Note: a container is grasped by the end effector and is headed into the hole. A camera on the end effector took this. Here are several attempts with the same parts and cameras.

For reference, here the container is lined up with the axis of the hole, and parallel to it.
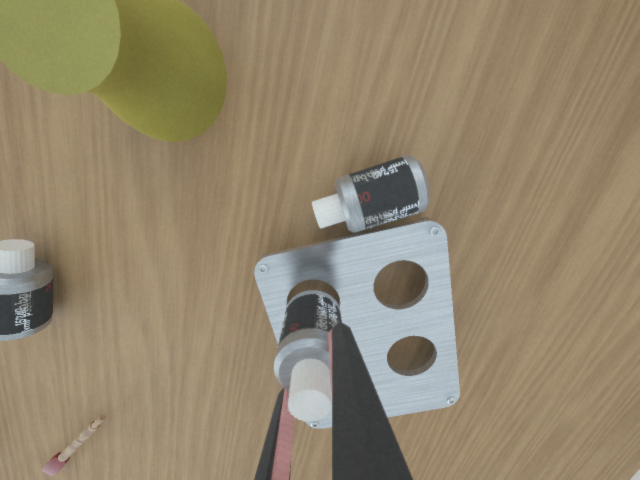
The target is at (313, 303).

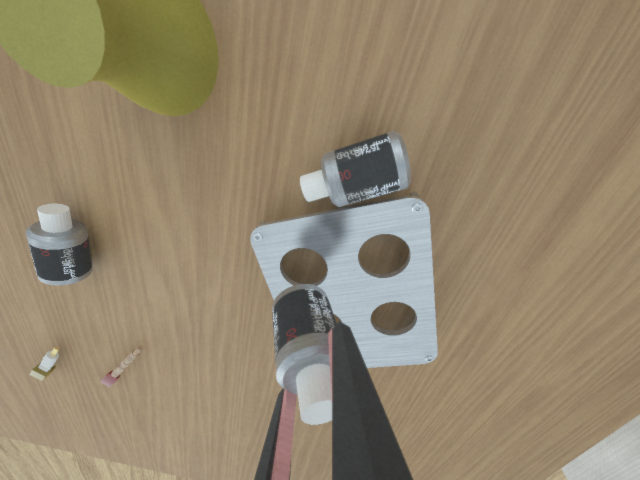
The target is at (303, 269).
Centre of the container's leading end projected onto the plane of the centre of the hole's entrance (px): (308, 269)
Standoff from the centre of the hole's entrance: 27.7 mm

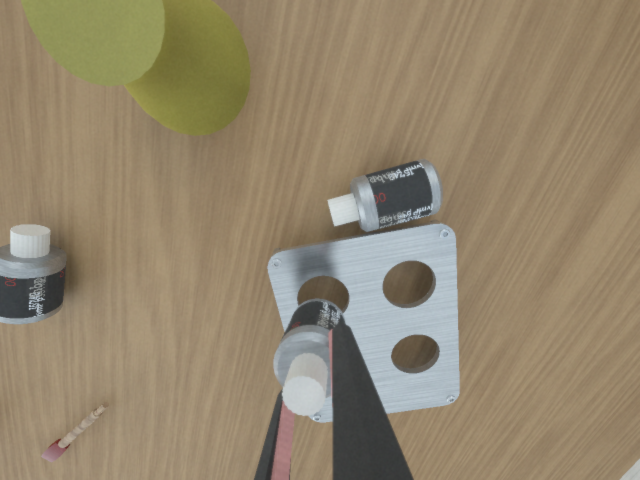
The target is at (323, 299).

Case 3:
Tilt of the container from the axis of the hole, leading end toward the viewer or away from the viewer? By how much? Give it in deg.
11° away
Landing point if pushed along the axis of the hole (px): (318, 309)
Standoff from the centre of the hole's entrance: 11.7 mm

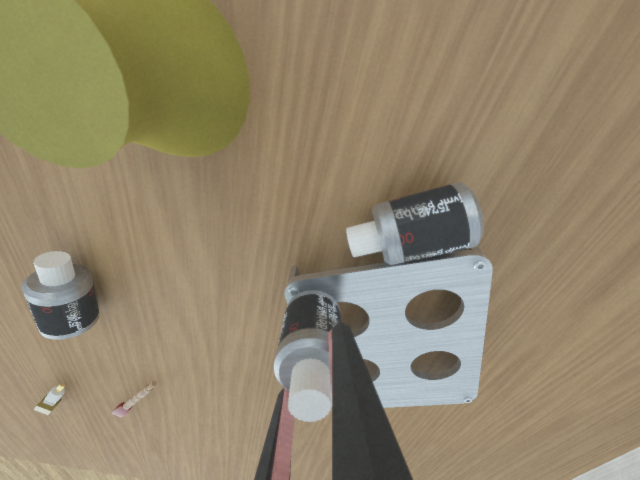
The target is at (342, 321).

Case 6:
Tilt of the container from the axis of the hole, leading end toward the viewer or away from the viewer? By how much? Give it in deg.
13° away
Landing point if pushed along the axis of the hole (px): (313, 305)
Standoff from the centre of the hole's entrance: 4.3 mm

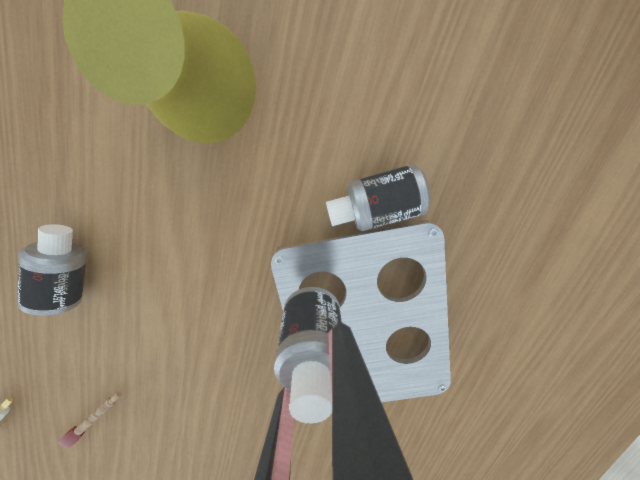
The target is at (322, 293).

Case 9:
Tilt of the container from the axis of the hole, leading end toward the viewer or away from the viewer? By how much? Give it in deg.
5° toward
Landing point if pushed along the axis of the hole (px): (313, 285)
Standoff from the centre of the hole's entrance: 22.1 mm

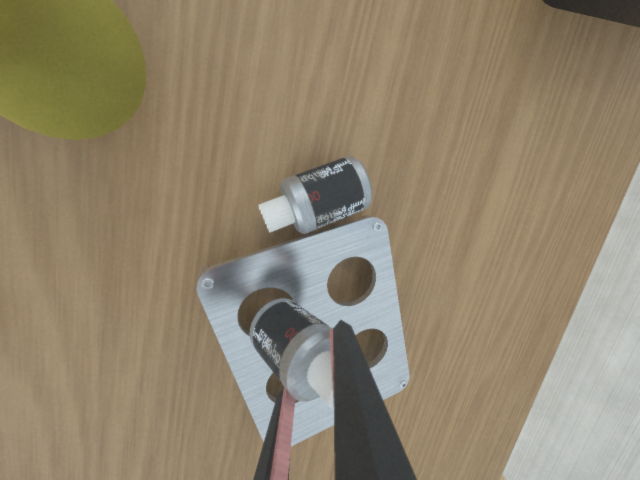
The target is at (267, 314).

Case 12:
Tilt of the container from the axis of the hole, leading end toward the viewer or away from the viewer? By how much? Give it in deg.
0°
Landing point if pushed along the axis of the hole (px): (273, 318)
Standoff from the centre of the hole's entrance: 5.3 mm
